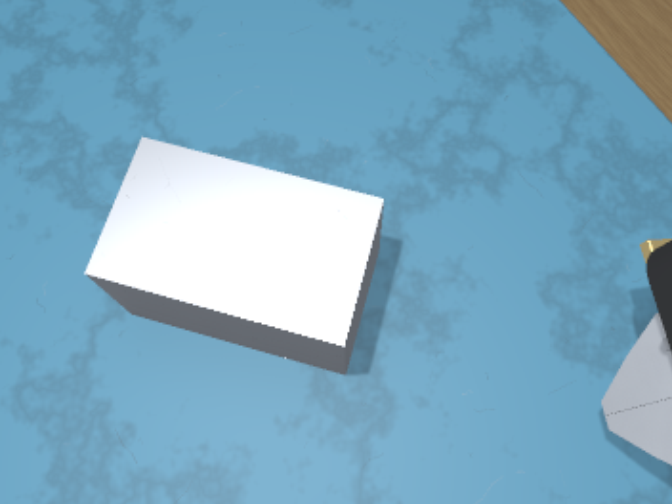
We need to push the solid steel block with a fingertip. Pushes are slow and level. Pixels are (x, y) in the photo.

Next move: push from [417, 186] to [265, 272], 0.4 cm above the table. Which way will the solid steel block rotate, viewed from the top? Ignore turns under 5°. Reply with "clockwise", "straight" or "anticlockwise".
clockwise
